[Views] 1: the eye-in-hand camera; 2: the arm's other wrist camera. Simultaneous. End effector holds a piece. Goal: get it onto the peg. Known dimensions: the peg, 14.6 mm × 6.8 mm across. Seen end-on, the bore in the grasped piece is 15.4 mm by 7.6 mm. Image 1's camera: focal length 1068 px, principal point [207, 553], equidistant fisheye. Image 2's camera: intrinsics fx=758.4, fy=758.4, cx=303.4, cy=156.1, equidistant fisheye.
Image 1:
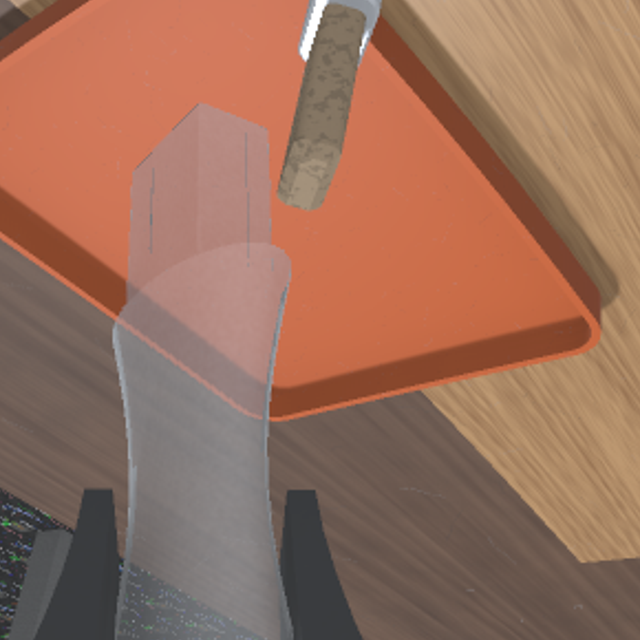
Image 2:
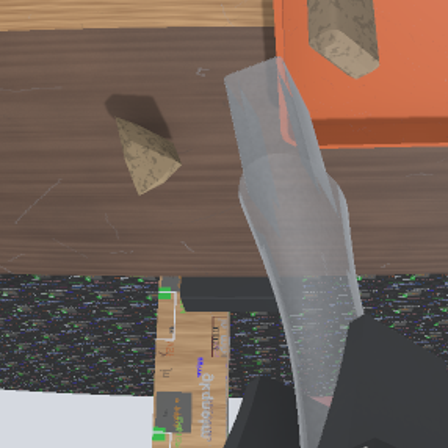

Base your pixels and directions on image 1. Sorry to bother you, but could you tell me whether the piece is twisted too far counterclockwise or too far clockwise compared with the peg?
Clockwise
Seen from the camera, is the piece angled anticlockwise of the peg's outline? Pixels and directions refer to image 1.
No
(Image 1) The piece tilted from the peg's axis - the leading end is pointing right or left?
Left
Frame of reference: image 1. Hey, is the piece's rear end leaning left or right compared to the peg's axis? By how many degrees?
12 degrees right
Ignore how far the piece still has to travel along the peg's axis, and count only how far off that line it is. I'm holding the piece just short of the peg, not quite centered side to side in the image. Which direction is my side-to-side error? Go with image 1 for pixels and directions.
Leftward.
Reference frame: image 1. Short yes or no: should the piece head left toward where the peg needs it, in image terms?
No
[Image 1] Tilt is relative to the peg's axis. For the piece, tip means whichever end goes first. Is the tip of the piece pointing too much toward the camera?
Yes
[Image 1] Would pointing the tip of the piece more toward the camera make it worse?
Yes
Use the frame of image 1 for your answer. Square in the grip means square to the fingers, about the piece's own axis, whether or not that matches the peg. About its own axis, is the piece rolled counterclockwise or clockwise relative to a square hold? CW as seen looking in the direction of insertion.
Clockwise
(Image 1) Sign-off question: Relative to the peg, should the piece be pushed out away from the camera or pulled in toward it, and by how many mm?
Out away from the camera, 3.6 mm
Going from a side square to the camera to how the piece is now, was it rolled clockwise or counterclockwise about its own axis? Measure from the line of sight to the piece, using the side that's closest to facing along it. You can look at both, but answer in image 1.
Clockwise
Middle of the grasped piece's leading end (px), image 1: [198, 150]
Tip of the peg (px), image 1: [306, 184]
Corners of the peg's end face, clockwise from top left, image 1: [303, 156], [327, 162], [308, 211], [286, 204]
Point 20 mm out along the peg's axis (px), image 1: [282, 296]
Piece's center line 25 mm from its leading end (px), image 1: [196, 307]
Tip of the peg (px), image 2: [345, 61]
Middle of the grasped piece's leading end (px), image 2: [268, 95]
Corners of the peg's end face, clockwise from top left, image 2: [318, 51], [334, 43], [371, 72], [356, 79]
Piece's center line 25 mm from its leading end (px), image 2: [296, 207]
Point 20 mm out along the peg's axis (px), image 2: [351, 158]
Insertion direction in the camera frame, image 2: [-0.02, -0.87, 0.50]
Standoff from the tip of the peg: 1.7 mm
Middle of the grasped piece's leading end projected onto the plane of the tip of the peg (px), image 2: [268, 87]
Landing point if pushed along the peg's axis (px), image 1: [201, 141]
